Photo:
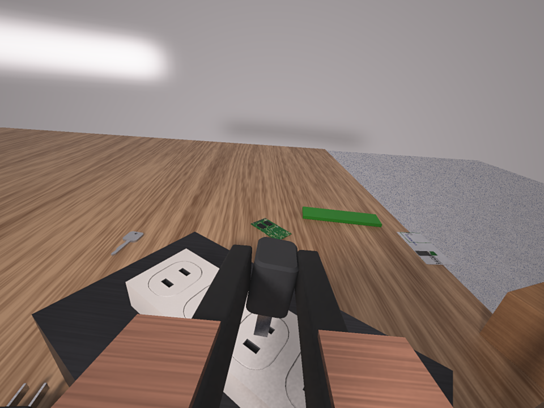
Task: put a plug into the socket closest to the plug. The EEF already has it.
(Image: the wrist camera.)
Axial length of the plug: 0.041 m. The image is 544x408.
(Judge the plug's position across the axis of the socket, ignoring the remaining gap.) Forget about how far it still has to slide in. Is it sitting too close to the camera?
Yes

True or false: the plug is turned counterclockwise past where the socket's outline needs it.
True

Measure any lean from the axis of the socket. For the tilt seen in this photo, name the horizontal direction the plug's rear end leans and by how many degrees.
Right, 6.0°

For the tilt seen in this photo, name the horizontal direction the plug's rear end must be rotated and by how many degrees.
Left, 6.0°

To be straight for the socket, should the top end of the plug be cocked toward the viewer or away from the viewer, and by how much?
Toward the viewer, 6.4°

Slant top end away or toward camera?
toward

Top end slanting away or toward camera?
away
